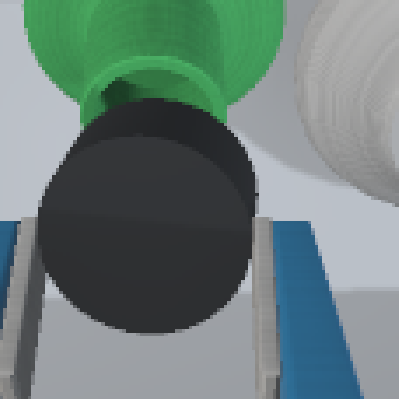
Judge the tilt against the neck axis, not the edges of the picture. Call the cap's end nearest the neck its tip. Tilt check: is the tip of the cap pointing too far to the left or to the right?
right
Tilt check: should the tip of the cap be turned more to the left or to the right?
left
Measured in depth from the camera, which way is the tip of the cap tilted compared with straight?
Away from the camera
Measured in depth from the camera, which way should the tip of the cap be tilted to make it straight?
Toward the camera
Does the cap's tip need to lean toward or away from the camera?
It needs to lean toward the camera.
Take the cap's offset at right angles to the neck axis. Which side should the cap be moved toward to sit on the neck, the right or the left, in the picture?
left
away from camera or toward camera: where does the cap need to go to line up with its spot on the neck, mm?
toward camera, 2.5 mm
